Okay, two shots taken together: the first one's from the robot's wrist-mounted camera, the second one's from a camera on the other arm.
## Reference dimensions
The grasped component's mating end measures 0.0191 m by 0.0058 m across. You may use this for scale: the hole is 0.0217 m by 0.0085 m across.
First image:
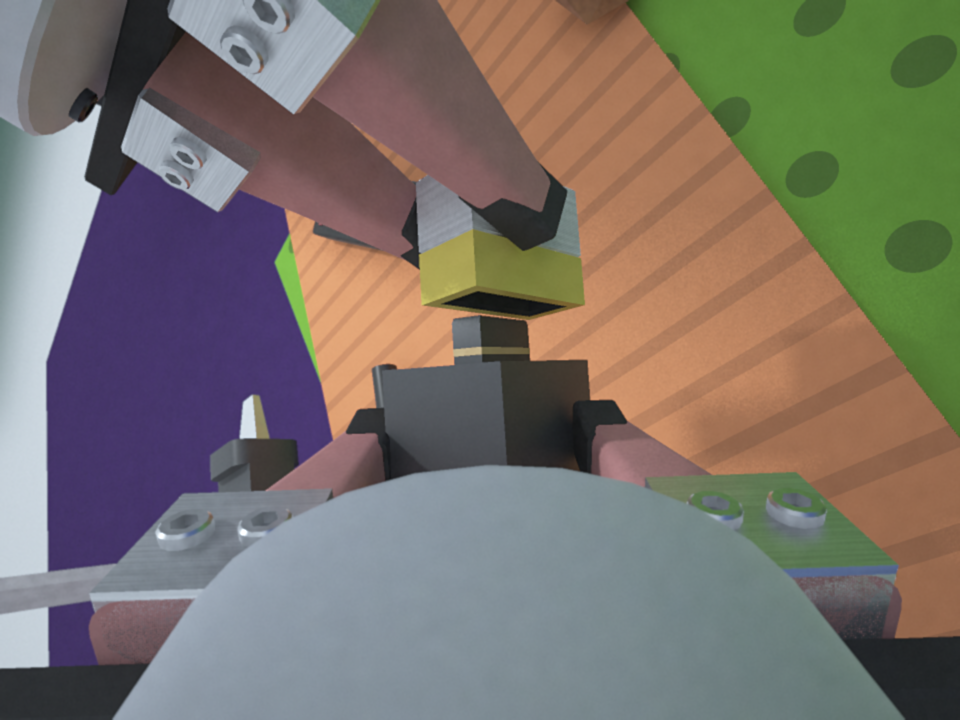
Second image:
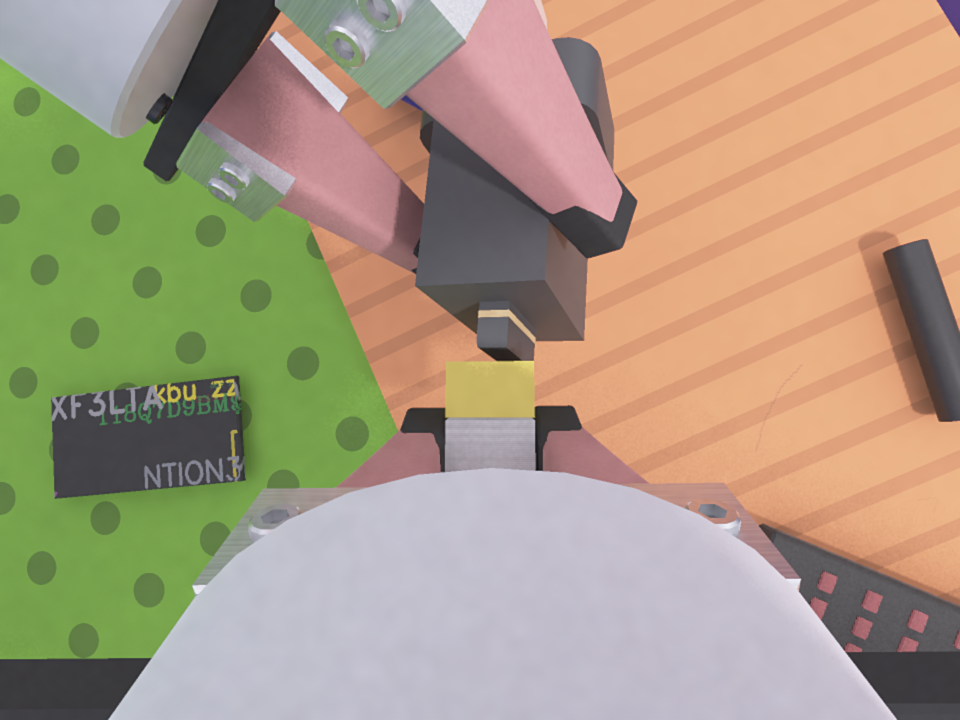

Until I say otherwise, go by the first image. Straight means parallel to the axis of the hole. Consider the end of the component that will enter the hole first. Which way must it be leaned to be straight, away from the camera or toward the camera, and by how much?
Away from the camera, 6°
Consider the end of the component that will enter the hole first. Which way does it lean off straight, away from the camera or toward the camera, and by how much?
Toward the camera, 6°
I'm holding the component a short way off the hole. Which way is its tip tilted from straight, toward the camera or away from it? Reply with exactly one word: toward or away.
toward
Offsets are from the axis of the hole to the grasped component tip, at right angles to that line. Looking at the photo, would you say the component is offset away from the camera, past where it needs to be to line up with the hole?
Yes
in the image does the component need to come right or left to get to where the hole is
right
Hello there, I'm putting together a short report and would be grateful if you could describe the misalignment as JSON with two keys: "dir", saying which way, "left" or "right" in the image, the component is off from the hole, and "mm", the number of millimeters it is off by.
{"dir": "left", "mm": 3}
